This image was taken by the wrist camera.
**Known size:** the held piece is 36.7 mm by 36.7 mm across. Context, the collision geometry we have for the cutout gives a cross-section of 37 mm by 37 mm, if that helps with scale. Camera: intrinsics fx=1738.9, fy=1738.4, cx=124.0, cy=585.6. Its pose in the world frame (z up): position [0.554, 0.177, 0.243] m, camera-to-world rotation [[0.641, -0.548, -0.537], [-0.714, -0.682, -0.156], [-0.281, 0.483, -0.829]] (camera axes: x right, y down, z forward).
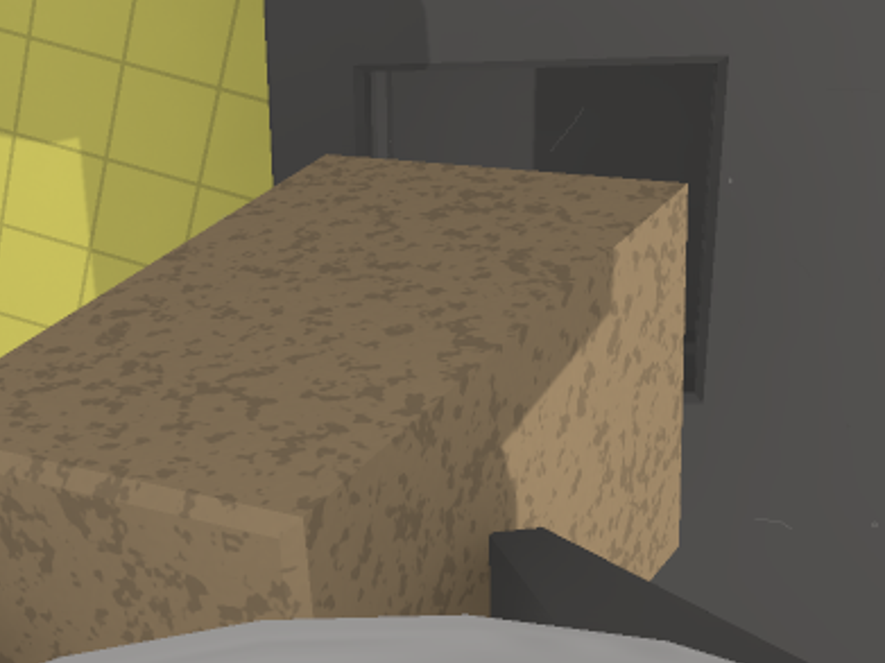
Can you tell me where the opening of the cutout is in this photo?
(531,238)

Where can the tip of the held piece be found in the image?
(506,344)

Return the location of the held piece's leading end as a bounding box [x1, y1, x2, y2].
[343, 162, 679, 527]

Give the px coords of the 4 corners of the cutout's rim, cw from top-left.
(362,74), (718,65), (694,396), (369,387)

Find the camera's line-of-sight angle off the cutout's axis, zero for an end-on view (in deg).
18.6°

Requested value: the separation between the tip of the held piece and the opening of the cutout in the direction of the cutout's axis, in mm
27.1 mm

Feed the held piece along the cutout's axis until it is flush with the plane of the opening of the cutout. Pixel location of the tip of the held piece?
(530,254)

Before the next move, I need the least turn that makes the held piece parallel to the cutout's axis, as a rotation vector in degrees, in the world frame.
[11, 18, 0]

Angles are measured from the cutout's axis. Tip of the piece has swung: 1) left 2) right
2

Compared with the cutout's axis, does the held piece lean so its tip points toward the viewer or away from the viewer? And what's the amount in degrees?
Toward, 8.5°

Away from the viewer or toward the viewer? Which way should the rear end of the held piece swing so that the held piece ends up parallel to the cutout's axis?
Toward

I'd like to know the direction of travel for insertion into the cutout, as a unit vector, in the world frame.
[0.00, 0.00, -1.00]

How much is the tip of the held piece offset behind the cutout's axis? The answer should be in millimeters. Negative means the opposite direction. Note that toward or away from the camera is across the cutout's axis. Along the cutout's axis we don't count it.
1.9

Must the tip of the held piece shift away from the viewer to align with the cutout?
No

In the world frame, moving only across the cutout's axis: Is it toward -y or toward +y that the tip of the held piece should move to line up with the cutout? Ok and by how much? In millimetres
+y, 1.4 mm

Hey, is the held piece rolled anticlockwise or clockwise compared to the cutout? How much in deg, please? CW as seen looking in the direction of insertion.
Anticlockwise, 1.7°

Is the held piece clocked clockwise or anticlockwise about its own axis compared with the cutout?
Anticlockwise

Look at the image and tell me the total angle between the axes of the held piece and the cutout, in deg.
21.0°
